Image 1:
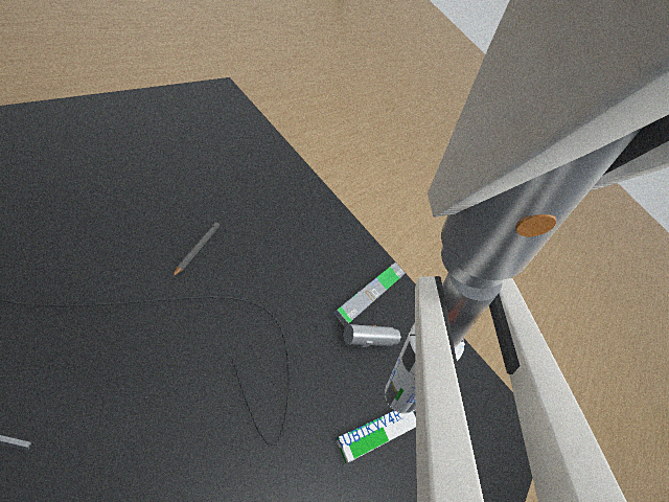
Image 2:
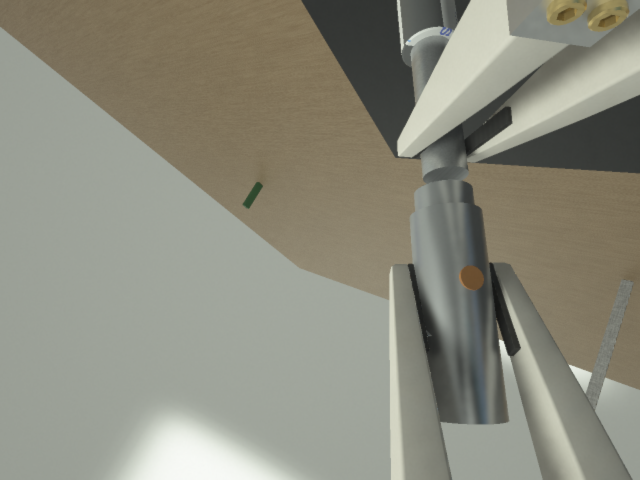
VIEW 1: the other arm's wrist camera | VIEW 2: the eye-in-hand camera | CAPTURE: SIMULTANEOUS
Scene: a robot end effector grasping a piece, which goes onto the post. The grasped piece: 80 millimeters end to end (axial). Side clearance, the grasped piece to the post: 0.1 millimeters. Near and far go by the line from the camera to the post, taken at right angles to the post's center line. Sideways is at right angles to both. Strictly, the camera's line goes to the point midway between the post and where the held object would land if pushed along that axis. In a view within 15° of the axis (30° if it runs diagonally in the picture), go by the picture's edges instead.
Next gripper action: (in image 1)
Move the piece 3.0 mm right and 3.2 mm toward the camera. Then slide it straight on.
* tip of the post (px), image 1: (476, 276)
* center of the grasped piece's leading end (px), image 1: (475, 258)
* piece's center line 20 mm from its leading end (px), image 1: (497, 220)
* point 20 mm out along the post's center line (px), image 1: (497, 242)
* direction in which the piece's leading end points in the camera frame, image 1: [-0.01, 0.53, 0.85]
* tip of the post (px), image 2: (445, 176)
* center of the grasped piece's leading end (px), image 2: (442, 191)
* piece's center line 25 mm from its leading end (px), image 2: (448, 254)
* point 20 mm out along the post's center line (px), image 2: (451, 226)
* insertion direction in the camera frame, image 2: [-0.01, -0.96, 0.29]
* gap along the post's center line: 4.3 mm
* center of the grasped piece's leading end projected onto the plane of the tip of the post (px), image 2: (441, 181)
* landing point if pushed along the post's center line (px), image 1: (471, 264)
